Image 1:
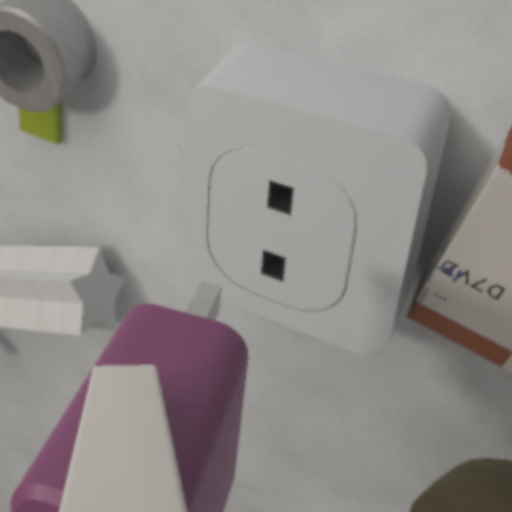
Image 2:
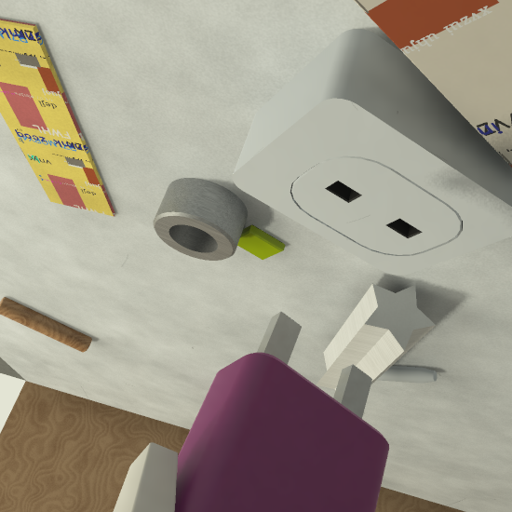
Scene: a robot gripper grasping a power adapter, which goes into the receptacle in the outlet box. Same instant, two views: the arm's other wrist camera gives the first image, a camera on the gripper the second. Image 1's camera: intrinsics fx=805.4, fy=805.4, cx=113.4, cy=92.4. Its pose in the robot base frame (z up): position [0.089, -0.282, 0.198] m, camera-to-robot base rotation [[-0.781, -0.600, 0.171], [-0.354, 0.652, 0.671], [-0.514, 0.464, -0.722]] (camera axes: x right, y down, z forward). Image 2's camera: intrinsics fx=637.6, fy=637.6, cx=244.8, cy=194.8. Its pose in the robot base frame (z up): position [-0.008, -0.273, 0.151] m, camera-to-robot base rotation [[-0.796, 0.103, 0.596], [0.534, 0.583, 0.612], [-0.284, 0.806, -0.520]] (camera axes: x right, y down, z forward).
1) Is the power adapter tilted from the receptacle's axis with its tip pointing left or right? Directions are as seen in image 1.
left
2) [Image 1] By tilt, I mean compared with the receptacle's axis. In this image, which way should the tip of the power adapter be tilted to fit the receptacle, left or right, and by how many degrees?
Right, 5 degrees
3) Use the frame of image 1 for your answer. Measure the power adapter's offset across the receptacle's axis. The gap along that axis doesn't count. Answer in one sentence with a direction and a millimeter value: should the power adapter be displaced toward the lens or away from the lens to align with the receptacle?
It should be displaced 8 mm away from the lens.
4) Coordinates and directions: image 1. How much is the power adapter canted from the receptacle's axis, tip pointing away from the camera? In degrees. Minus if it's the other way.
13
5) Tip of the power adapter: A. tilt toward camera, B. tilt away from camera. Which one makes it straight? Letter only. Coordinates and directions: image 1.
A
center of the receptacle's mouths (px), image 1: x=276, y=232
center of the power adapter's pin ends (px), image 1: x=206, y=341
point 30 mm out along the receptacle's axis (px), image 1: x=226, y=313
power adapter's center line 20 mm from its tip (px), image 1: x=176, y=408
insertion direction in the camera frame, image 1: [0.51, -0.46, 0.72]
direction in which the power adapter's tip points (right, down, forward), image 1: [0.37, -0.33, 0.87]
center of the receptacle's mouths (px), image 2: x=374, y=210
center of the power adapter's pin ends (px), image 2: x=322, y=346
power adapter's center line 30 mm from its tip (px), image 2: x=283, y=462
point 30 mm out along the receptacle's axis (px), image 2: x=353, y=306
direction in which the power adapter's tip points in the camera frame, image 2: [0.36, -0.64, 0.68]
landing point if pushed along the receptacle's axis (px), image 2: x=358, y=195
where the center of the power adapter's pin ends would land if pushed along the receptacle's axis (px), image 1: x=287, y=212
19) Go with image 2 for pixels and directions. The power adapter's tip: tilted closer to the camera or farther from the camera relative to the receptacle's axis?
farther
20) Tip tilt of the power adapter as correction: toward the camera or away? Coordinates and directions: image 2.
As correction, the tip should be tilted 13° toward the camera.
